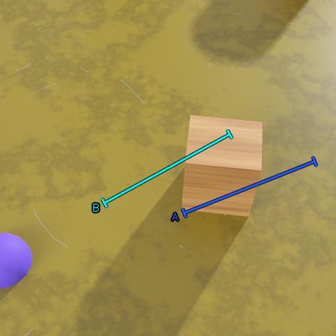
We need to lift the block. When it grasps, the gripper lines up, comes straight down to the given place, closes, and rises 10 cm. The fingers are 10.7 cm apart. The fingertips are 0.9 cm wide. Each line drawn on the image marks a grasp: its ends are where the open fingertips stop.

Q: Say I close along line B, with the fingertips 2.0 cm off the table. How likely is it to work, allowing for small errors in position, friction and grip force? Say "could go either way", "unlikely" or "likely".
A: unlikely
